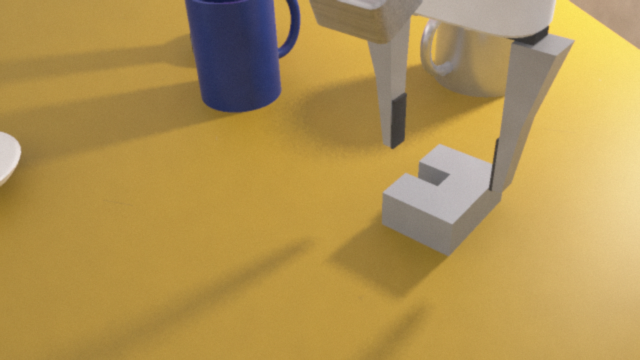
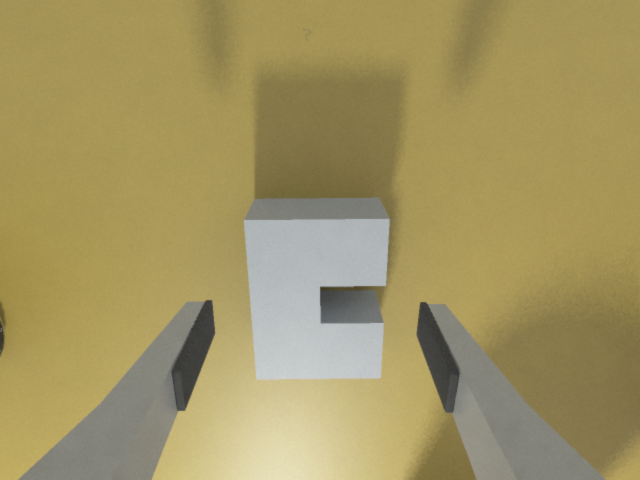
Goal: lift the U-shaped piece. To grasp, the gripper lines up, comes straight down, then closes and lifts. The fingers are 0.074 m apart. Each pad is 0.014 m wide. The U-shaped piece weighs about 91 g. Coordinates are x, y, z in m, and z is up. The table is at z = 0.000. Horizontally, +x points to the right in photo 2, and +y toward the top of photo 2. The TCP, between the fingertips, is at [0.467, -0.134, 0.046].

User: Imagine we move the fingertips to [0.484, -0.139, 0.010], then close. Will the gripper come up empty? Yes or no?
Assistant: Yes

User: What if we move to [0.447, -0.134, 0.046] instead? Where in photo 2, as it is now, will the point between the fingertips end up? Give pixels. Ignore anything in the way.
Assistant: [260, 317]

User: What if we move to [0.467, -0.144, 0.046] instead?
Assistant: [316, 340]

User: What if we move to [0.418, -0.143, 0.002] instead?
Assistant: [211, 283]
